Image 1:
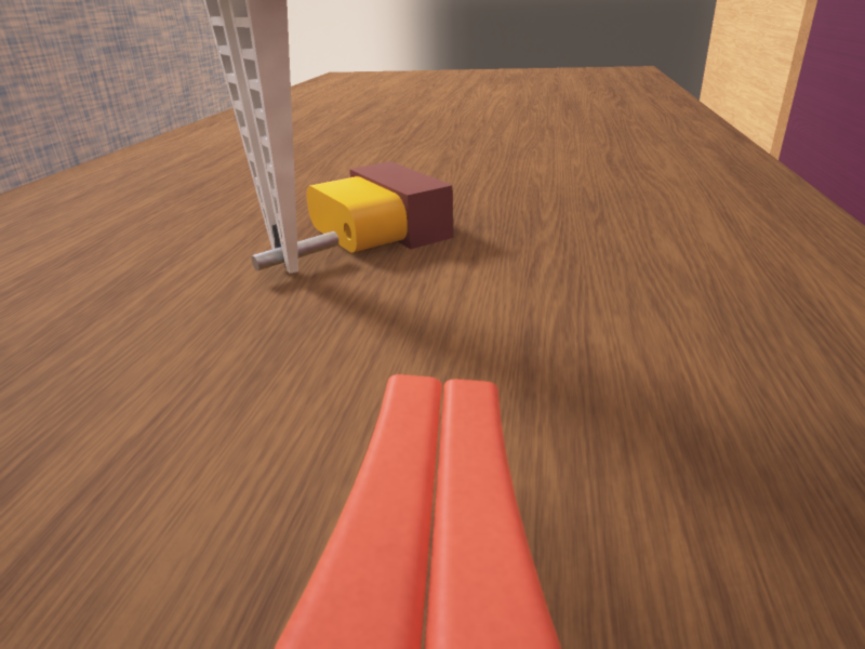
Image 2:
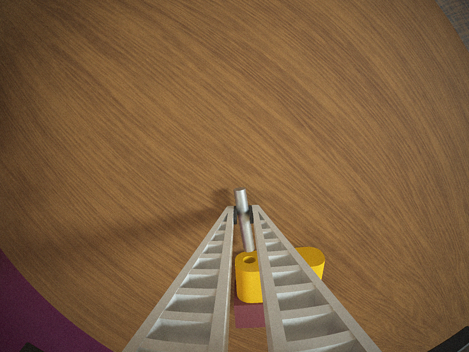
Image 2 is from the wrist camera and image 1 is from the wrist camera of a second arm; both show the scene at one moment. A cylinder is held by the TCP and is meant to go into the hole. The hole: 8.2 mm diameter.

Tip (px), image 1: (335, 238)
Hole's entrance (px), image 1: (347, 231)
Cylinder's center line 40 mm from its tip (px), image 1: (263, 260)
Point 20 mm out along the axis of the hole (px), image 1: (311, 240)
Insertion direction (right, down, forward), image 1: [0.84, -0.29, 0.46]
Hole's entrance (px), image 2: (249, 259)
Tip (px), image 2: (249, 249)
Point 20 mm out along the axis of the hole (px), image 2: (248, 235)
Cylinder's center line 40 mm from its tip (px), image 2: (240, 195)
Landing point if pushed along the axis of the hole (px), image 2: (249, 257)
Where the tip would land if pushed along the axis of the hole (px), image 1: (348, 235)
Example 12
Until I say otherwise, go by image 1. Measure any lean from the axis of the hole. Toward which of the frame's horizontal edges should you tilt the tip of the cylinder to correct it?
Toward the bottom edge
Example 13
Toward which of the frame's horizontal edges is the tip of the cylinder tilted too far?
Toward the top edge
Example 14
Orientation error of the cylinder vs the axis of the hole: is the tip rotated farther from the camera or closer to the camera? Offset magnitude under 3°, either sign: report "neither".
Farther
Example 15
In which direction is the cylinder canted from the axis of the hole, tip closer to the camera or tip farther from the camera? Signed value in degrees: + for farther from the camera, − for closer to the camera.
6
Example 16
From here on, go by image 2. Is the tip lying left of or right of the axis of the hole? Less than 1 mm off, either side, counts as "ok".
ok
